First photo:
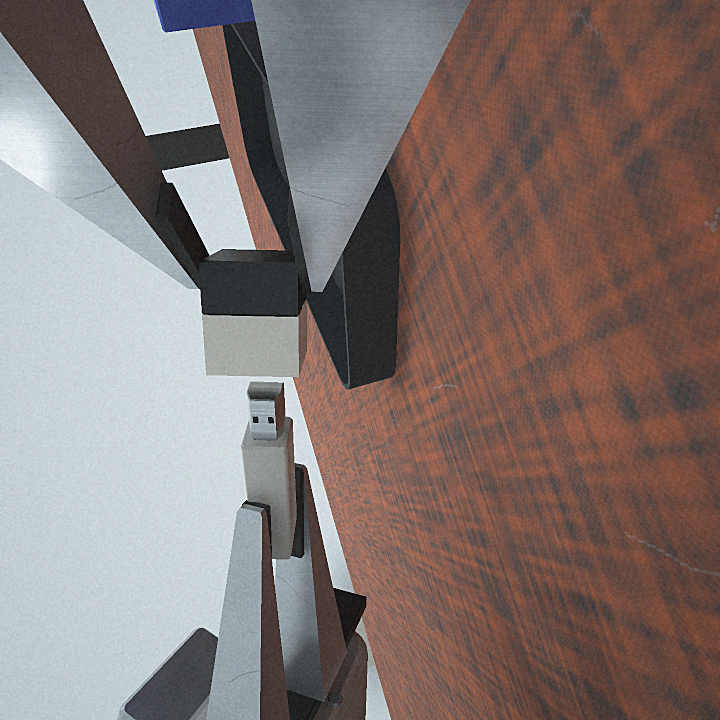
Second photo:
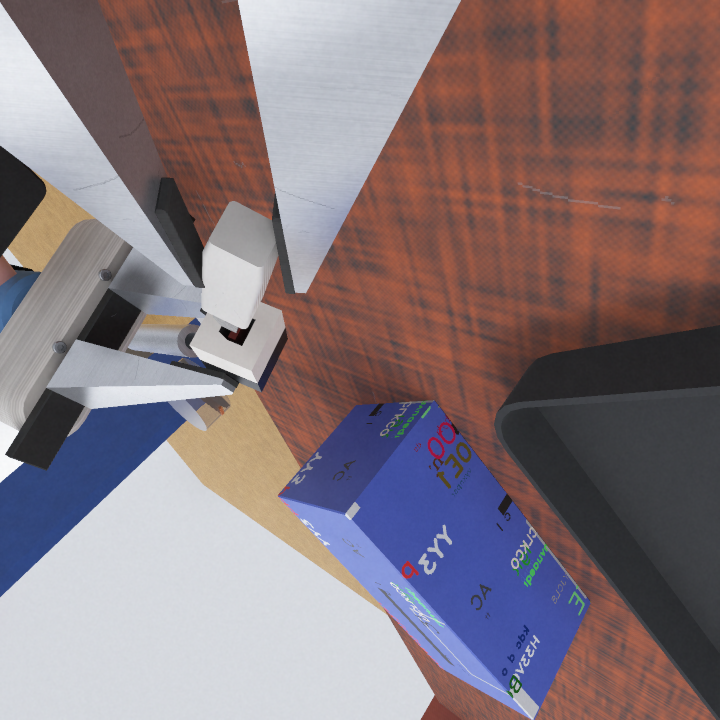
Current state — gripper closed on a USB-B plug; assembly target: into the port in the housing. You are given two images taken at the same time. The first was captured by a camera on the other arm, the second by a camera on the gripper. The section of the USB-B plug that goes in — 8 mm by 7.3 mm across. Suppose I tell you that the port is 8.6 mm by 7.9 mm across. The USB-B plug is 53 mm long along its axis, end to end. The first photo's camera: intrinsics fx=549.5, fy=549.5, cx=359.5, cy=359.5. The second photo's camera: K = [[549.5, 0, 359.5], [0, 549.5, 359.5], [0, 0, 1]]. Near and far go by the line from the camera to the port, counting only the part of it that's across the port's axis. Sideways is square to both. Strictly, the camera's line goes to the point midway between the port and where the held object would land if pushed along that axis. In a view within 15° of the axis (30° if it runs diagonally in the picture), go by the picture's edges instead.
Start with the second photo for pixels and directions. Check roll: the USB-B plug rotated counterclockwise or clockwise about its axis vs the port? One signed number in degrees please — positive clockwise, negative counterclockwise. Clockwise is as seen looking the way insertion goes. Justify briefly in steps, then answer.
Across its tip, its midline runs from (217, 308) to (242, 320)
Matched to the port, that would run from (217, 308) to (242, 320)
So it's rolled about 0°
=> 0
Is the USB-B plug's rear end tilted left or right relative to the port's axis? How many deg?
9 deg right
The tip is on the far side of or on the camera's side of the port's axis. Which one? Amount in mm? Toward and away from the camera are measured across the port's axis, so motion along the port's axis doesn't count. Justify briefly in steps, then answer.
The second photo: tip at (230, 314), port at (236, 327)
The first photo: tip at (264, 390), port at (260, 362)
Let g be the gap along the axis, d the offset away from the second photo's camera, and s the offset to the right in the second photo
s ≈ 0.0 mm
In the second photo it looks 3.8 mm out along the axis: 0.39 g + 0.92 d = 3.8
In the first photo it looks 6.5 mm out along the axis: 0.95 g + 0.27 d - 0.16 s = 6.5
Solving: g = 6.4 mm, d = 1.4 mm
=> 1.4 mm to the far side
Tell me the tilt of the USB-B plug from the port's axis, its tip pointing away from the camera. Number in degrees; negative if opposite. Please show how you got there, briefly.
Tip at (230, 314)
50 mm back along its center line: (244, 241)
If it were straight, that would be at (182, 209)
The difference has a component of 47.1 px towards the camera
At about 4.8 px/mm, that's 47.1 / 4.8 = 9.8 mm
Its rear end leans asin(9.8 / 50) = 11° that way, so its tip points away from the camera
=> 11
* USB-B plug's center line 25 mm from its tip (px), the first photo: (270, 470)
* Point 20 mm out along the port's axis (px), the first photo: (263, 441)
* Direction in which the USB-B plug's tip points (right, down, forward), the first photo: [0.03, -0.84, -0.54]
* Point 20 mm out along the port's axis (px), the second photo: (222, 298)
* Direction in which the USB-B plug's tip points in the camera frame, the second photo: [-0.28, 0.19, 0.94]
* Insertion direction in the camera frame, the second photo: [-0.05, 0.31, 0.95]
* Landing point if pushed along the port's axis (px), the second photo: (234, 323)
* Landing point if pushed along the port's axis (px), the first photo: (263, 363)
